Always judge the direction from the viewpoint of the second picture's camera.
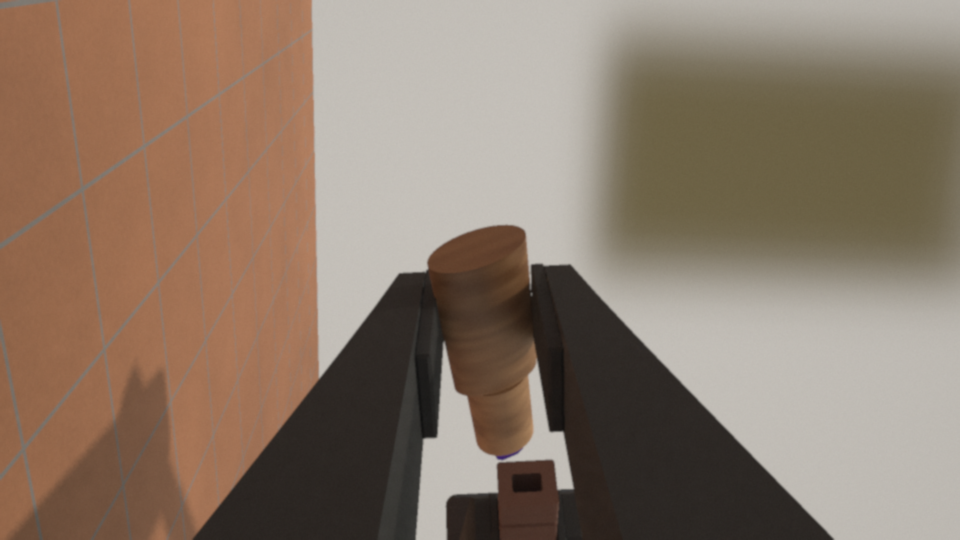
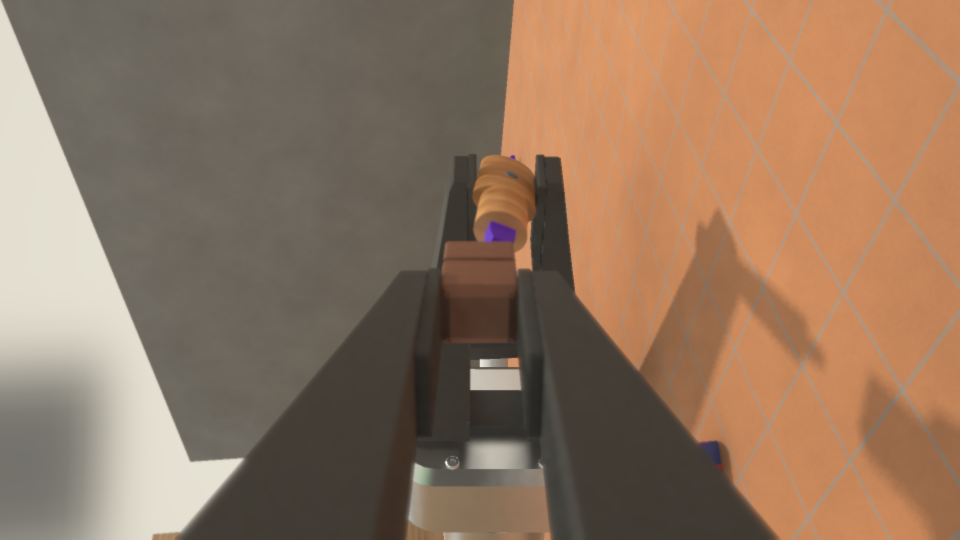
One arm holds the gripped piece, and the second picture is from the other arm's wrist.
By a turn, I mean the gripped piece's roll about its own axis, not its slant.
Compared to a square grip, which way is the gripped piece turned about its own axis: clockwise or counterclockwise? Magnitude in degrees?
Clockwise, 21°
